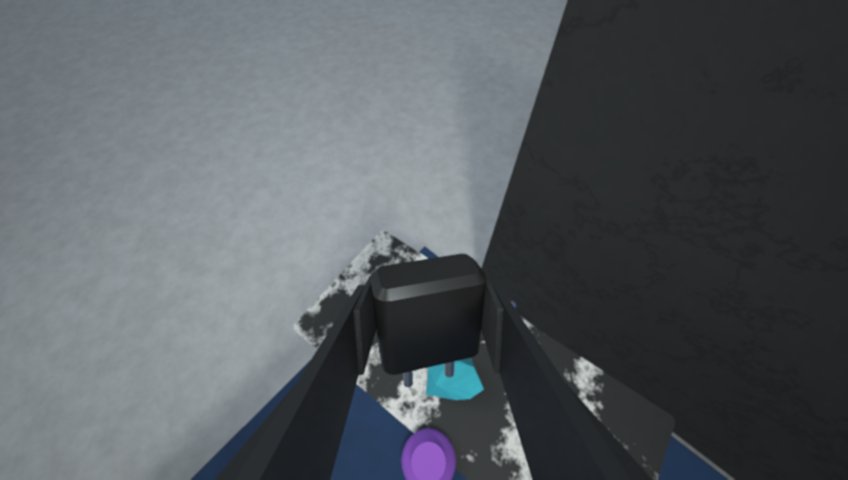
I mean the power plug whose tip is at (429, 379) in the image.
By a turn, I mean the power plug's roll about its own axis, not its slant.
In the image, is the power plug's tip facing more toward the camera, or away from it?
Away
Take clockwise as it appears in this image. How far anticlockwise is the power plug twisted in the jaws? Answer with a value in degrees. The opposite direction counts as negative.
+15
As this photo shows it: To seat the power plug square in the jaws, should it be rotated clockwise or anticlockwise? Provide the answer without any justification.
Clockwise
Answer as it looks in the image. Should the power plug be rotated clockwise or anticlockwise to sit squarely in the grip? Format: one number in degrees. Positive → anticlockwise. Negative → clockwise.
-15
